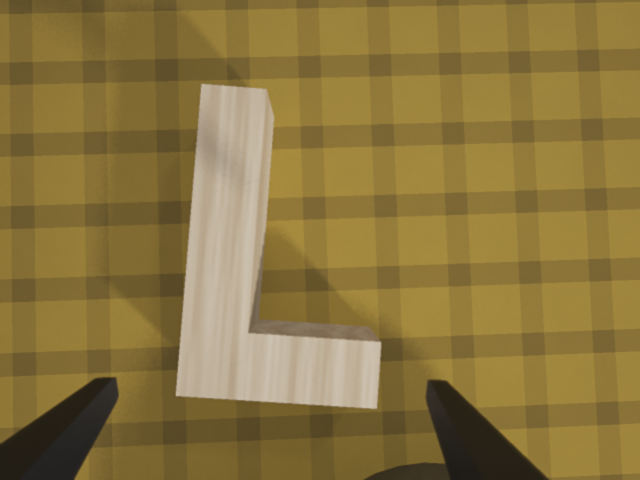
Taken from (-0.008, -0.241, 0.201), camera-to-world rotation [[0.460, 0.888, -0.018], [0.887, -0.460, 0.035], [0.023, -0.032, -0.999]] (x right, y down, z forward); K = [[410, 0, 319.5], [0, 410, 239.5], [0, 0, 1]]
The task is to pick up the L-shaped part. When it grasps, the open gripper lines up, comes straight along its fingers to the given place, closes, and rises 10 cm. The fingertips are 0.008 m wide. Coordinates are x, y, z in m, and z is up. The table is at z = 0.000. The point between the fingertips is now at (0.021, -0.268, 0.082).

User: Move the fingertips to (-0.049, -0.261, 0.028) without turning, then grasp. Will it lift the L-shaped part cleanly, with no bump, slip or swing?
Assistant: Yes.
